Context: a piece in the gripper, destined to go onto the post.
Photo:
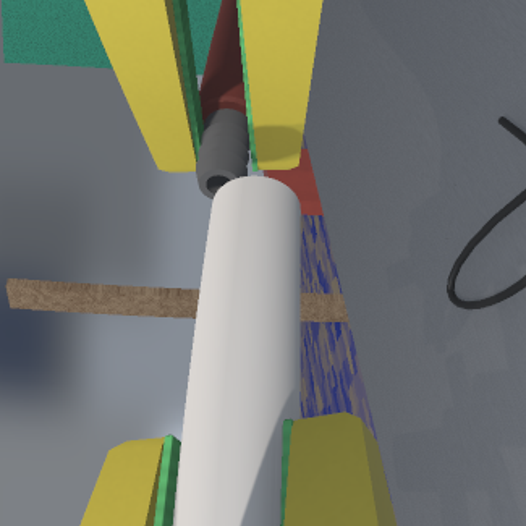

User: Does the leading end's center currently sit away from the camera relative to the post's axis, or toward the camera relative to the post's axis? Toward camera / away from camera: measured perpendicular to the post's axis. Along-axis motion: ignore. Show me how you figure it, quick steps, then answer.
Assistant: Leading end at (256, 207), post at (219, 185)
Gap along the axis ≈ 8.7 mm
Pushed straight on, it lands at (259, 166)
Its miss has a component of 23.3 px toward the camera
Scale that way ≈ 5.02 px/mm
Offset = 23.3 / 5.02 = 4.6 mm
So: Toward
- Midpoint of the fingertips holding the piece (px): (237, 438)
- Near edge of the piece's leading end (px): (261, 174)
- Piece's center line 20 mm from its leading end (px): (247, 327)
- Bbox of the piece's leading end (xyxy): [212, 174, 300, 237]
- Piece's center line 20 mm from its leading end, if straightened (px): (247, 327)
